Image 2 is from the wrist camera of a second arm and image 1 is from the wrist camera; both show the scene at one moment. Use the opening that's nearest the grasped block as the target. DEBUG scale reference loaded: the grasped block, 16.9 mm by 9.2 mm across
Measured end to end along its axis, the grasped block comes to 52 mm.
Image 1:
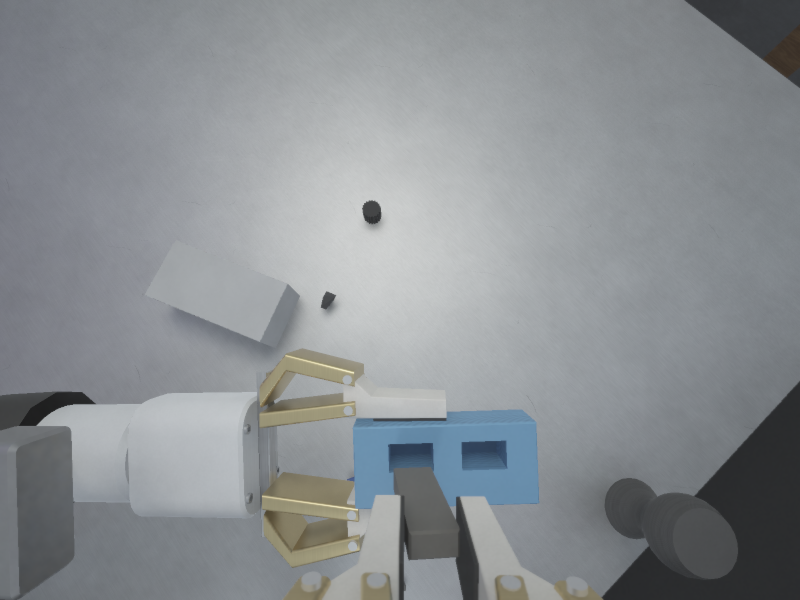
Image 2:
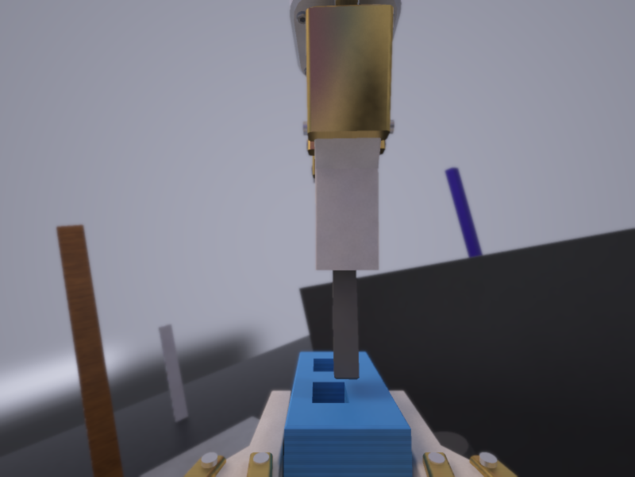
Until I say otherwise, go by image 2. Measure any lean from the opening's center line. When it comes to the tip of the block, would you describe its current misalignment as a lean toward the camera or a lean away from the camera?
Toward

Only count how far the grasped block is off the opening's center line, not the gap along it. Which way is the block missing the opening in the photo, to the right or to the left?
It's missing it to the right.
